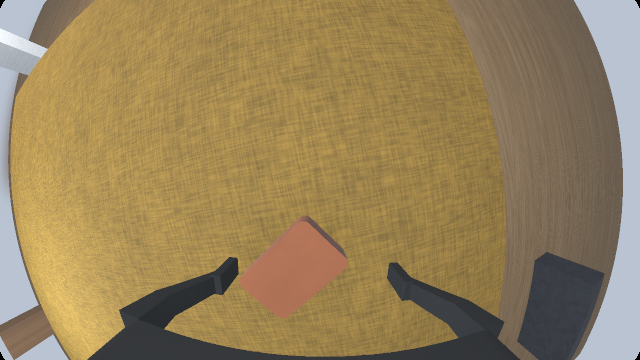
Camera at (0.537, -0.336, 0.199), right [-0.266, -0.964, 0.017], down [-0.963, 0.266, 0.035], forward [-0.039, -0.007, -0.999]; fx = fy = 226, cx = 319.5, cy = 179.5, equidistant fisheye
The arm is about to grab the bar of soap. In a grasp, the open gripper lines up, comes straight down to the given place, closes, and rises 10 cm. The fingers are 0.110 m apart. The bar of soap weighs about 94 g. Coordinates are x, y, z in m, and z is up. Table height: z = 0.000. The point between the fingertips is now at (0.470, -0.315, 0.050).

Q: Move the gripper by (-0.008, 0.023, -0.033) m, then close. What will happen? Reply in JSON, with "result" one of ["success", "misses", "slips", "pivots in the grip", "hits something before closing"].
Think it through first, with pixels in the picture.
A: Open fingertips: (231, 263) and (353, 270)
Their height above the table: 0.017 m
Way in: clear.
The fingers overlap it by 0.008 m from their tips.
Width at the pads: 0.083 m
Once gripped, the pads press on it about 25° from head-on.
Weight: about 94 g
Center of mass: (292, 268), 0.003 m horizontally from the middle of where it's gripped
The pads can hold that.
Answer: {"result": "success"}

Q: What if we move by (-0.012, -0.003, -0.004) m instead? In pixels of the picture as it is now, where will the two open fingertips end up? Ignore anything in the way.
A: (249, 276) and (392, 279)

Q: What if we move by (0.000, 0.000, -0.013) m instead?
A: (243, 259) and (382, 264)

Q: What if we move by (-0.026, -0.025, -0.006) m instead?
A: (282, 286) and (419, 283)

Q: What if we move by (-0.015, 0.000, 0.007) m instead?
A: (242, 288) and (393, 291)

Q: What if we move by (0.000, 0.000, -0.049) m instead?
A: (255, 245) and (372, 249)

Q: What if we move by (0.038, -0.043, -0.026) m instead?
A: (283, 197) and (416, 201)

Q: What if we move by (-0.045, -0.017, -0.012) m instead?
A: (281, 304) and (409, 301)

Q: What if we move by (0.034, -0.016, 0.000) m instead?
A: (242, 217) and (399, 222)
